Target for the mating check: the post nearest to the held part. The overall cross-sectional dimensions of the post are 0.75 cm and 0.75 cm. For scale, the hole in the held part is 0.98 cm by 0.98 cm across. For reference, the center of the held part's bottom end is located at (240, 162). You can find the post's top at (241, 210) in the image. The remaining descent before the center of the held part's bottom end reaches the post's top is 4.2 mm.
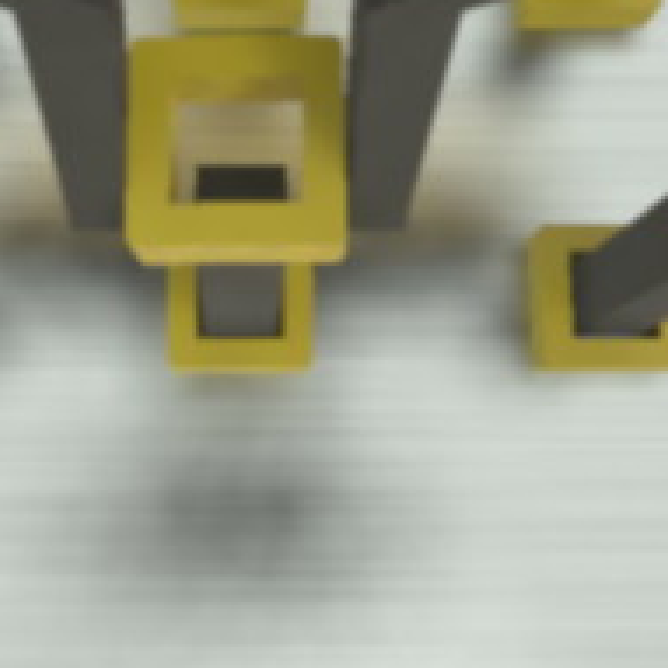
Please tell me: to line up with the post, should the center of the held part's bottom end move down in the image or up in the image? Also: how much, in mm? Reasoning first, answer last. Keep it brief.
Bottom at (240, 162), post at (241, 210)
Gap along the axis ≈ 4.2 mm
Pushed straight on, it lands at (240, 174)
Its miss has a component of 35.4 px up in the image
Scale that way ≈ 12.02 px/mm
Offset = 35.4 / 12.02 = 2.9 mm
Answer: down, 2.9 mm
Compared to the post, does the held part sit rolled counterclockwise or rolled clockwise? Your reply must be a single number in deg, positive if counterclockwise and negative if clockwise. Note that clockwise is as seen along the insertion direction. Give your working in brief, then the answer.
Across its bottom, its midline runs from (139, 163) to (342, 161)
Matched to the post, that would run from (139, 163) to (342, 161)
So it's rolled about 0°
Answer: 0
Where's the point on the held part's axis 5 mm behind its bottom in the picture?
(237, 146)
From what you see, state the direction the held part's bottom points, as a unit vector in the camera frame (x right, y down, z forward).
[0.05, 0.27, 0.96]
